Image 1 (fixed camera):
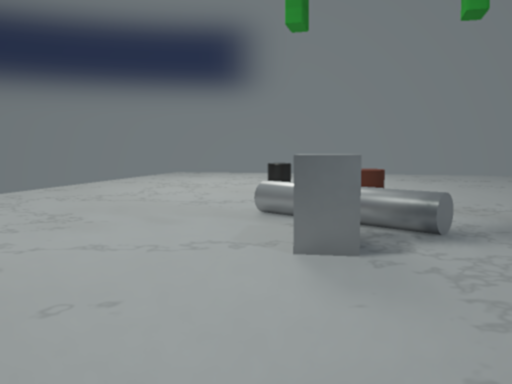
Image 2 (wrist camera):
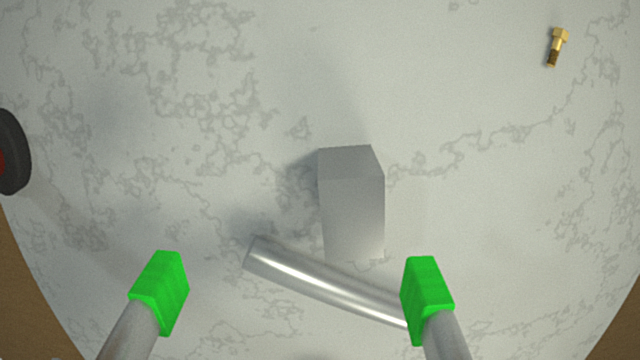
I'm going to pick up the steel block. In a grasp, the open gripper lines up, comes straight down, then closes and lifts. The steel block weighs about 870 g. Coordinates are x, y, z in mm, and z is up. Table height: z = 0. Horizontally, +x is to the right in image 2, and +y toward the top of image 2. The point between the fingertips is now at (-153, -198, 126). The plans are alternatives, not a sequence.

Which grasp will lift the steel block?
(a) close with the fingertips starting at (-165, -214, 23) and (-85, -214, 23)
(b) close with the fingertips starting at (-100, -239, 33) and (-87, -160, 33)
(a)

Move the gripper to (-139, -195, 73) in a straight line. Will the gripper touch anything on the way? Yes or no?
No

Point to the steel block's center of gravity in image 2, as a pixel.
(349, 200)

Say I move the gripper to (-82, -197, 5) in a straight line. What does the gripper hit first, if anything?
The steel block

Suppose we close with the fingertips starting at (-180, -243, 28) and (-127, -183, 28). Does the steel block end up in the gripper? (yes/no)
no

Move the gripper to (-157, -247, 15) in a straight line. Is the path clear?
No
